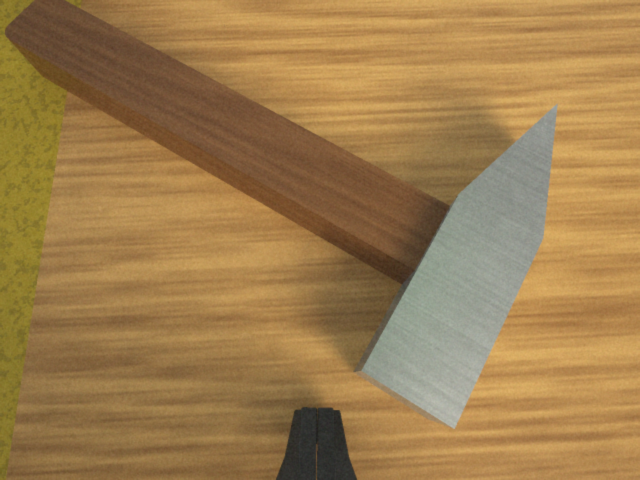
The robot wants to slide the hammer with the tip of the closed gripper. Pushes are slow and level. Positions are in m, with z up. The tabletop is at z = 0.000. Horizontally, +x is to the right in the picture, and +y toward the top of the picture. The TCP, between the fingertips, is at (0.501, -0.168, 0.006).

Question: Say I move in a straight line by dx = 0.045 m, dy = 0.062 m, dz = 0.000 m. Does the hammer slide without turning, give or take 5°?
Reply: Yes.

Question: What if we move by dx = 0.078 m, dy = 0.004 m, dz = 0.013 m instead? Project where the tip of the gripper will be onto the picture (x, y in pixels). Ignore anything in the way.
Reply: (558, 417)
